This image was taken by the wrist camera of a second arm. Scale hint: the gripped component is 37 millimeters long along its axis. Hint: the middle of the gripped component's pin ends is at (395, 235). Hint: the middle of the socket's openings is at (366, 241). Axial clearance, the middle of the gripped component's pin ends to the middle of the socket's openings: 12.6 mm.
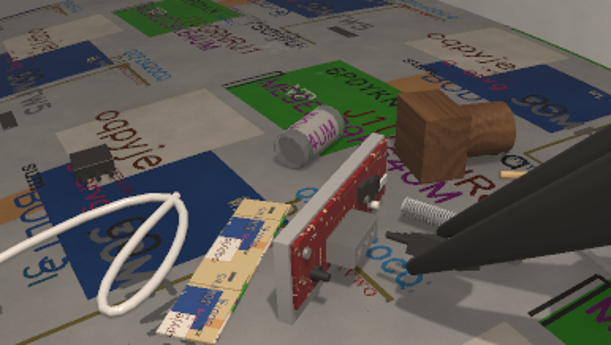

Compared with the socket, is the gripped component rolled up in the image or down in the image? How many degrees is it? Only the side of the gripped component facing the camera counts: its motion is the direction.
up, 32 degrees
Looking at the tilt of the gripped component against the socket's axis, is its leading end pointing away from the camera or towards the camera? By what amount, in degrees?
away, 11 degrees
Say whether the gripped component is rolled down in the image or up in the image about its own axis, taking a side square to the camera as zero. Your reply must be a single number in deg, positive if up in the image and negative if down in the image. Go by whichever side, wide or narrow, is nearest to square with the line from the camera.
-6
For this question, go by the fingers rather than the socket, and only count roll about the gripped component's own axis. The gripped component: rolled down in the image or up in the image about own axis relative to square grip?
up
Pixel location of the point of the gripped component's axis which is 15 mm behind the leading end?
(426, 245)
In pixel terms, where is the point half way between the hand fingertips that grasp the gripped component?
(425, 249)
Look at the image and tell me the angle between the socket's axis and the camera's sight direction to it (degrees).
73 degrees
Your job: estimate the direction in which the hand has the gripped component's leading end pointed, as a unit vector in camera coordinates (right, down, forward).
[-0.81, -0.32, 0.49]
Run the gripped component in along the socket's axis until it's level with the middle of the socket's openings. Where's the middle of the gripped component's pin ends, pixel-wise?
(368, 228)
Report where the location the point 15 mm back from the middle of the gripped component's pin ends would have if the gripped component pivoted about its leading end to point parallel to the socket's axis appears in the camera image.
(428, 244)
